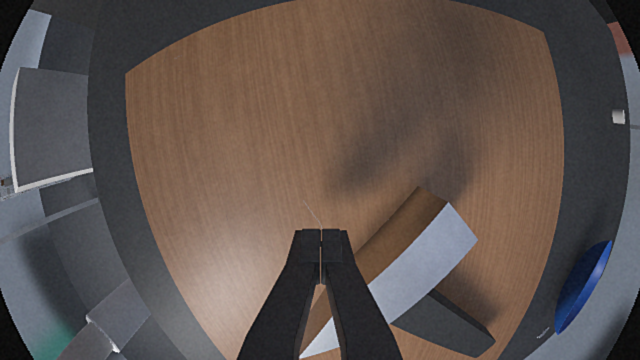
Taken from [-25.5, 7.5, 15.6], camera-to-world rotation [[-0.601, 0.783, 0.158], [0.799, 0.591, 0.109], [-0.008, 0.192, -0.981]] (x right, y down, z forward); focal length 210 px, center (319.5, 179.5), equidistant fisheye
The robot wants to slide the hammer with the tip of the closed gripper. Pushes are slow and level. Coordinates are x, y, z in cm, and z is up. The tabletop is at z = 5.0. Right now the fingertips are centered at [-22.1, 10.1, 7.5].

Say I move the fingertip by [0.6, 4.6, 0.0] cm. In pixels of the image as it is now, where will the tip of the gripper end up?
[384, 292]

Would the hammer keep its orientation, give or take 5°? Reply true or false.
true
